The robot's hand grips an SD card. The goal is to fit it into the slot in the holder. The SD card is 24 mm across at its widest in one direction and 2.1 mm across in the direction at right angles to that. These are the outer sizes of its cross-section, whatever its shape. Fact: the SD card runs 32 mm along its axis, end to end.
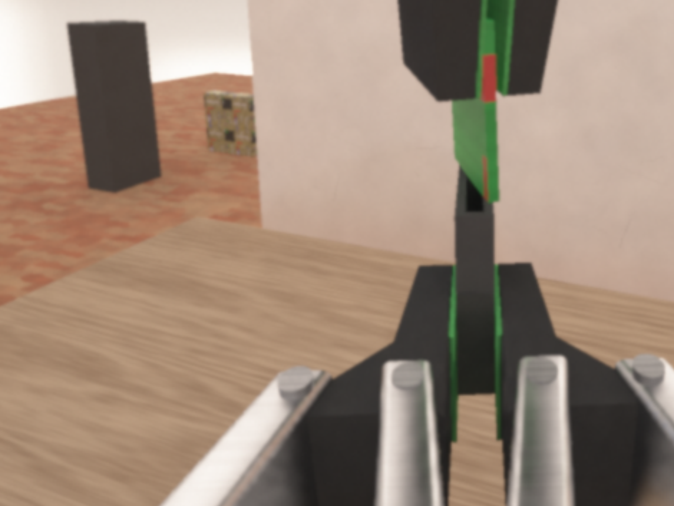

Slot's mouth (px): [474, 186]
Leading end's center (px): [474, 178]
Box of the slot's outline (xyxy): [464, 166, 483, 212]
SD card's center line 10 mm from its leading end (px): [472, 129]
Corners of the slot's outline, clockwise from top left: [467, 166], [482, 166], [483, 211], [464, 212]
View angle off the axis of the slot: 70 degrees
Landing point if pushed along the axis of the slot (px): [475, 182]
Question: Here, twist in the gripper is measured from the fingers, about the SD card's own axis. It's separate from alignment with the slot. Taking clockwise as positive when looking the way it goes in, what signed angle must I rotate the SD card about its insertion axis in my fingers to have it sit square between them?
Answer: -5°
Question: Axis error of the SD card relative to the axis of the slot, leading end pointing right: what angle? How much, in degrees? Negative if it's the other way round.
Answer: 2
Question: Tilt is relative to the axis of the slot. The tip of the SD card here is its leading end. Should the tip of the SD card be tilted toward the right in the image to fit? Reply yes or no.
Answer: no
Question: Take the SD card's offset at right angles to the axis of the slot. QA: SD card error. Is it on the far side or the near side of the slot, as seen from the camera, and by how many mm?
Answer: Far side, 2.4 mm
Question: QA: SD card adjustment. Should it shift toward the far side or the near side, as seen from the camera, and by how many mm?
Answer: Near side, 2.4 mm
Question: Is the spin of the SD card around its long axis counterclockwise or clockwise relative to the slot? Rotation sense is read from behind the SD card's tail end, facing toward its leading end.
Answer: Counterclockwise
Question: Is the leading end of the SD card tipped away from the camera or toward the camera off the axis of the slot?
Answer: Away
